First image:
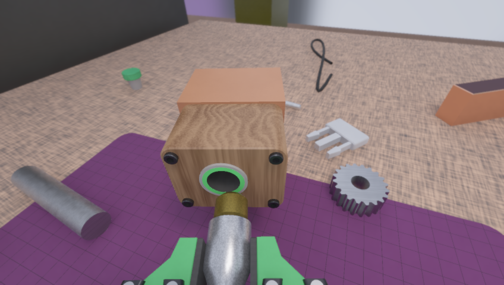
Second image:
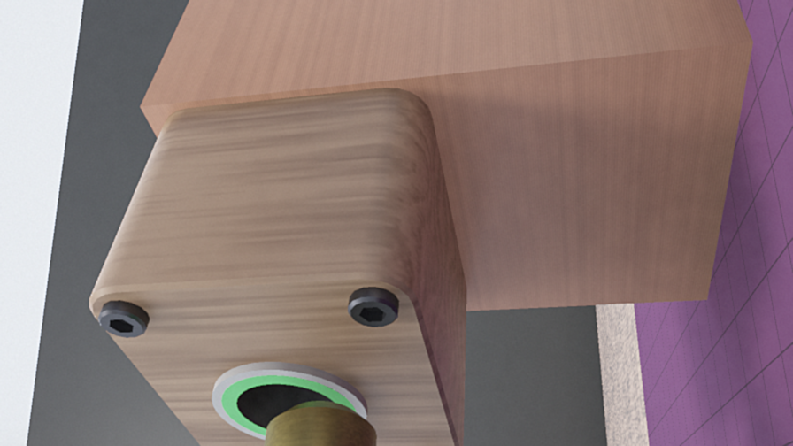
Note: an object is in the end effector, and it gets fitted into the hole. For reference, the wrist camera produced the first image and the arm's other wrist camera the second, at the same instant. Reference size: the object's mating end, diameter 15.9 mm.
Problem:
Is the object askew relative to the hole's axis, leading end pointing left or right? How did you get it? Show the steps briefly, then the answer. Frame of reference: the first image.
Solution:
Leading end at (232, 197)
30 mm back along its center line: (227, 263)
If it were straight, that would be at (224, 260)
The difference has a component of 3.5 px right
At about 2.49 px/mm, that's 3.5 / 2.49 = 1.4 mm
Its rear end leans asin(1.4 / 30) = 3° that way, so its leading end points left
=> left

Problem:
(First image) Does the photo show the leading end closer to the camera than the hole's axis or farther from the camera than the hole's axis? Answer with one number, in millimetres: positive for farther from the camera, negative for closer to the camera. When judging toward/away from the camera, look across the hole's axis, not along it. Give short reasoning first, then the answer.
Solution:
The first image: leading end at (232, 197), hole at (223, 181)
The second image: leading end at (322, 421), hole at (289, 410)
Let g be the gap along the axis, d the offset away from the first image's camera, and s the offset to the right in the first image
s ≈ 5.3 mm
In the first image it looks 6.9 mm out along the axis: 0.79 g + 0.62 d - 0.02 s = 6.9
In the second image it looks 5.0 mm across the axis (right is positive): 0.98 d - 0.19 s = 5.0
Solving: g = 4.1 mm, d = 6.1 mm
=> 6.1

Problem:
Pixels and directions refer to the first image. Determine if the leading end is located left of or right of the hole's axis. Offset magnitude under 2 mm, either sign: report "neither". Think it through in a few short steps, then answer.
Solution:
Leading end at (232, 197), hole at (223, 181)
Gap along the axis ≈ 4.0 mm
Pushed straight in, it lands at (232, 190)
Its miss has a component of 10.6 px right
Scale that way ≈ 1.99 px/mm
Offset = 10.6 / 1.99 = 5.3 mm
=> right

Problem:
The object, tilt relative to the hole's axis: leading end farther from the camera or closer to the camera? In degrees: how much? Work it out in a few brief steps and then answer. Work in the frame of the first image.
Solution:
If it were straight, the object would be seen about 55° from end-on
It's seen about 60° from end-on
Its rear end leans 60 - 55 = 5° farther from the camera, so its leading end points closer to the camera
=> 5 degrees closer

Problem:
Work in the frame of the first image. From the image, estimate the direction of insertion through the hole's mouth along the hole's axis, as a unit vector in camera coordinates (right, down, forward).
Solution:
[0.03, -0.65, 0.76]

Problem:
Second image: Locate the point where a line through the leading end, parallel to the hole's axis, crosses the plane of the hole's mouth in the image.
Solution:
(326, 396)

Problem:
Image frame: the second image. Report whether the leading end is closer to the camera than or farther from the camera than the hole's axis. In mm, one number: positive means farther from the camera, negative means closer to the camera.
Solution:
-6.3

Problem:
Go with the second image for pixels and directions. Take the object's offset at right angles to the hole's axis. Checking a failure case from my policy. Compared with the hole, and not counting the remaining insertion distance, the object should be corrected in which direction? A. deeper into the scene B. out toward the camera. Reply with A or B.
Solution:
A
